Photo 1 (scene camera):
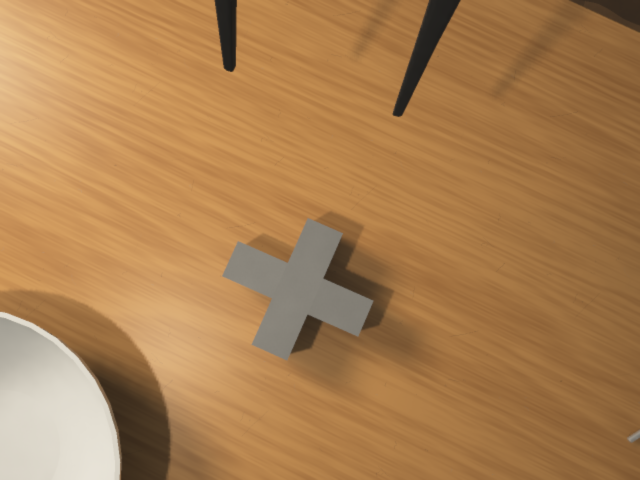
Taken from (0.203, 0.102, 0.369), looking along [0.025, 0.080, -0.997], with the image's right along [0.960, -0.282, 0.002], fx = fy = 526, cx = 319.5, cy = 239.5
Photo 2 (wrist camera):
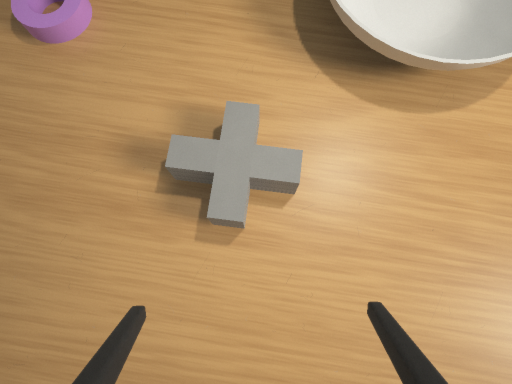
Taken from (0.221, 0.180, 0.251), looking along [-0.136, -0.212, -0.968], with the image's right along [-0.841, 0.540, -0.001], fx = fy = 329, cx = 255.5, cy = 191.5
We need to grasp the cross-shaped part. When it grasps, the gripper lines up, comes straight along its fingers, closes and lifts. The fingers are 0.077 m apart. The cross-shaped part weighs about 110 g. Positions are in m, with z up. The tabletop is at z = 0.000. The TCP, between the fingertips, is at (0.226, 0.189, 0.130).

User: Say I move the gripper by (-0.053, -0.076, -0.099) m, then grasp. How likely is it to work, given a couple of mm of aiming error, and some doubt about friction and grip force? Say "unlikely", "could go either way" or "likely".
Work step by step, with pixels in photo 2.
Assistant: Open fingertips: (207, 159) and (315, 158)
Their height above the table: 0.031 m
Way in: a finger hits the cross-shaped part at (203, 163).
Answer: unlikely
